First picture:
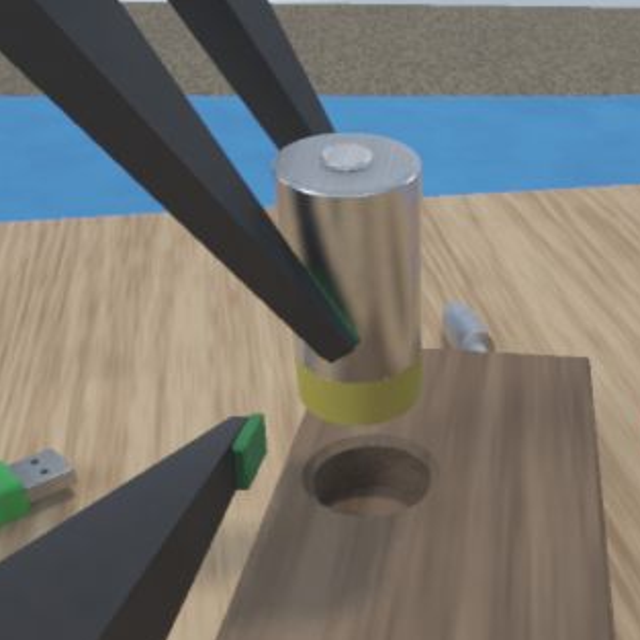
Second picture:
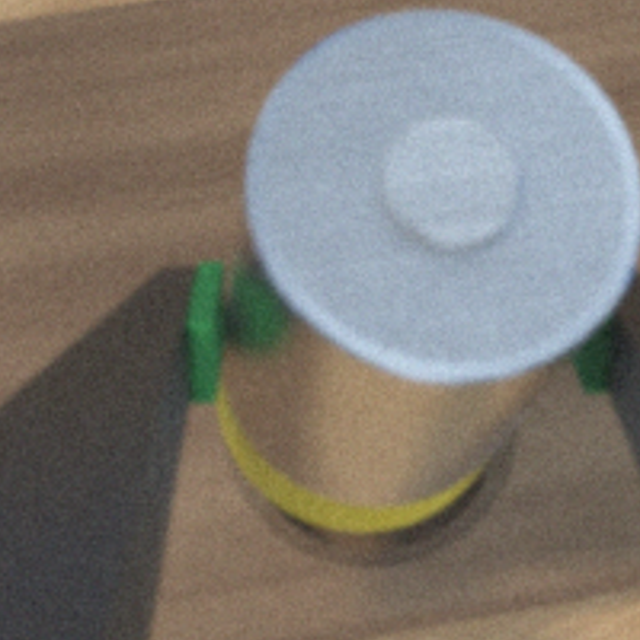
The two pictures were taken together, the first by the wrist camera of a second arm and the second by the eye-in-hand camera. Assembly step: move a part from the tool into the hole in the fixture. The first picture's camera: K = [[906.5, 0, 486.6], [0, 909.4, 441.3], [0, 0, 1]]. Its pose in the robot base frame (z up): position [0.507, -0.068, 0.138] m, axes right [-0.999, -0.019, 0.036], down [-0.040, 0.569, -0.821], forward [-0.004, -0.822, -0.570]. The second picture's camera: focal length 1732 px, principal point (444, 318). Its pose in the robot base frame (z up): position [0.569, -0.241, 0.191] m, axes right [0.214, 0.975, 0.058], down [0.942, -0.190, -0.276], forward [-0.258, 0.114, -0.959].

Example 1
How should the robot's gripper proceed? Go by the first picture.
Tilt the part's top 6° away from the camera, pivoting on its lower end. Shift the part 1.4 mm right and 2.1 mm toward the camera. Then push it straight in.
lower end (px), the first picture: (360, 387)
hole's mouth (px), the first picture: (371, 472)
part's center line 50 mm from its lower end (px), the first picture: (346, 161)
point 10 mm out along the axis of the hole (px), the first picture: (369, 435)
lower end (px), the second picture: (359, 392)
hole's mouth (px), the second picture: (371, 420)
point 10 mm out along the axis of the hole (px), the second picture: (373, 398)
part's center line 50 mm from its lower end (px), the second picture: (449, 187)
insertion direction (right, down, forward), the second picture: [-0.06, 0.28, 0.96]
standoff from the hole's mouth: 21.0 mm
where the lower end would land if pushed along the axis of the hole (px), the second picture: (356, 439)
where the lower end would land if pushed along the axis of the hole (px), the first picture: (364, 467)

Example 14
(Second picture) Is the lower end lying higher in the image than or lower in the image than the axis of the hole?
lower
